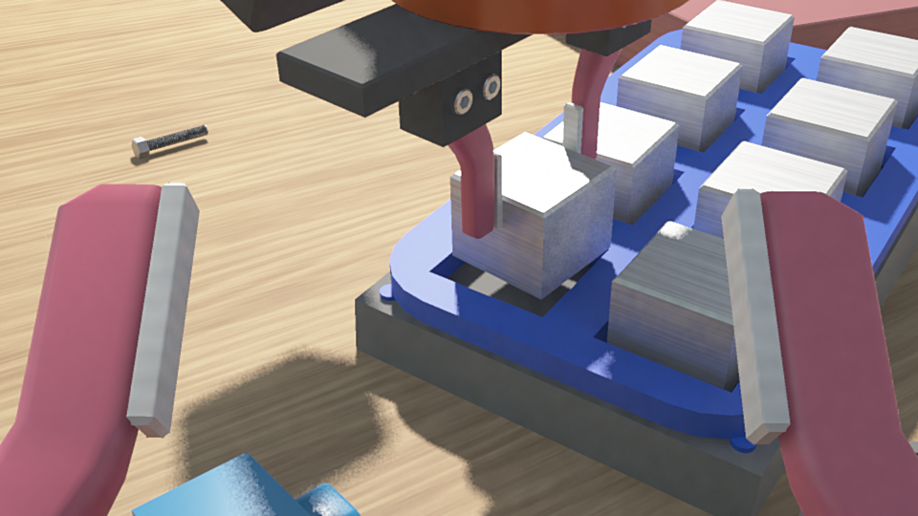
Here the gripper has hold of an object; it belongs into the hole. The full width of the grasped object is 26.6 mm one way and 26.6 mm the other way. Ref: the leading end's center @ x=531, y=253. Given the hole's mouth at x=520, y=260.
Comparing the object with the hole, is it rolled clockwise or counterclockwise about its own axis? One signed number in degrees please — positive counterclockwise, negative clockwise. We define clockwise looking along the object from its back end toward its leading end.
-7
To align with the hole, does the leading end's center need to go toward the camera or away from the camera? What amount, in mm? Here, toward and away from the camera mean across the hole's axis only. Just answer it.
0.4 mm toward
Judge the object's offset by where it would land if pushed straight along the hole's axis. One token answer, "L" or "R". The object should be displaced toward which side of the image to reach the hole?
L
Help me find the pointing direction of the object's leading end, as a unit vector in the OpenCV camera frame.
[0.02, 0.82, 0.58]
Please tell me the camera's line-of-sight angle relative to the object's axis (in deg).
55
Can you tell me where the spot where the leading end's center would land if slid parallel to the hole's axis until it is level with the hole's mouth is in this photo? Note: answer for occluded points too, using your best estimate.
x=531, y=259
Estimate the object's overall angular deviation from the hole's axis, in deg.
0
